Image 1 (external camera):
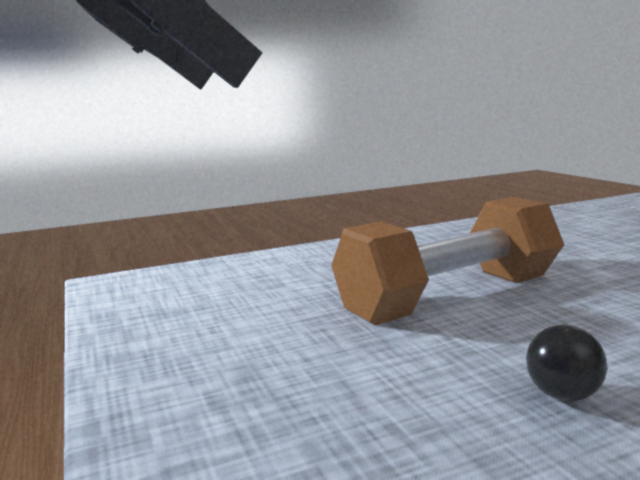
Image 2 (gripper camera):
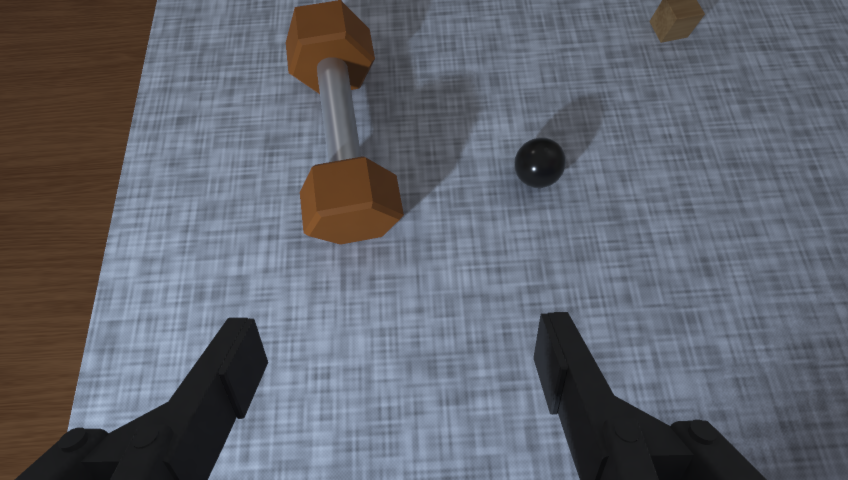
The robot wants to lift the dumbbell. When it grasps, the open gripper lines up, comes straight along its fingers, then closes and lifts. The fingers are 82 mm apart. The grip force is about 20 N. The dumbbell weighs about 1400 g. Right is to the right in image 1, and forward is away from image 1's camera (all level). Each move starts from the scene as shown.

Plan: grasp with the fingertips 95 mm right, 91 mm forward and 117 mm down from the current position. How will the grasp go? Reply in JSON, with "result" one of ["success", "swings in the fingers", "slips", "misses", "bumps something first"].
{"result": "slips"}

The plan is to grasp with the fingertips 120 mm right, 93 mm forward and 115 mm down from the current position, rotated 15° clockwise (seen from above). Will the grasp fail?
Yes.

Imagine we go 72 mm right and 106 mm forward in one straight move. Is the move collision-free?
Yes.
